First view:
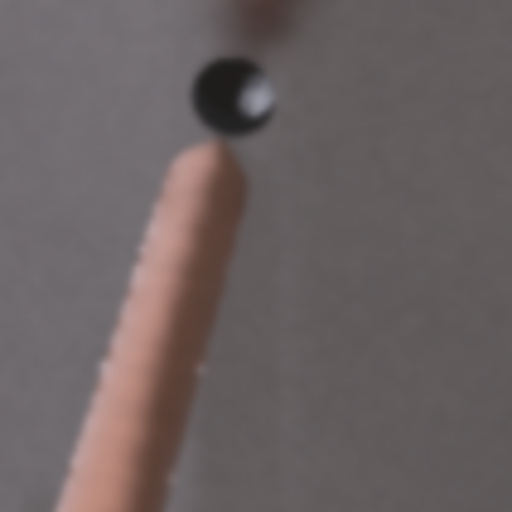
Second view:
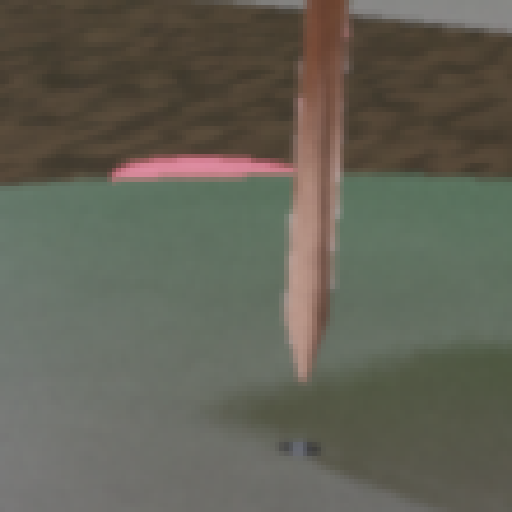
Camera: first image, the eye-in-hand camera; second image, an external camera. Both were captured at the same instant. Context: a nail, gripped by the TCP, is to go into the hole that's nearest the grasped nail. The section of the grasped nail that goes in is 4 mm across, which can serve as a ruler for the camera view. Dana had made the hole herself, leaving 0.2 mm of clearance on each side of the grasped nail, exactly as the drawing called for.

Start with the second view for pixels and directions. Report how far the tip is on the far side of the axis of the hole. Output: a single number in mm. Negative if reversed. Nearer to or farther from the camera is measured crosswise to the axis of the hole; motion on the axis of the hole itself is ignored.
0.1
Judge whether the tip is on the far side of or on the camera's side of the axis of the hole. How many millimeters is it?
0.1 mm to the far side
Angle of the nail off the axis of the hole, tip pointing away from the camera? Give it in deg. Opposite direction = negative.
0.0
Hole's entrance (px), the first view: (233, 97)
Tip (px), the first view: (220, 142)
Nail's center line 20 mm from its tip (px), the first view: (172, 302)
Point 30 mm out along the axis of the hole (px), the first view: (163, 334)
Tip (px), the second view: (303, 380)
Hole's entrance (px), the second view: (299, 448)
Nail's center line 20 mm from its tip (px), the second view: (317, 168)
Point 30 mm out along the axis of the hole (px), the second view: (319, 132)
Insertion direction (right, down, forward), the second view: [-0.02, 0.95, 0.30]
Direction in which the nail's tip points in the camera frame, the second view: [-0.02, 0.95, 0.30]
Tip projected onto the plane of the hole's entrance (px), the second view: (299, 448)
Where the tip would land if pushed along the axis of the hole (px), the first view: (233, 96)
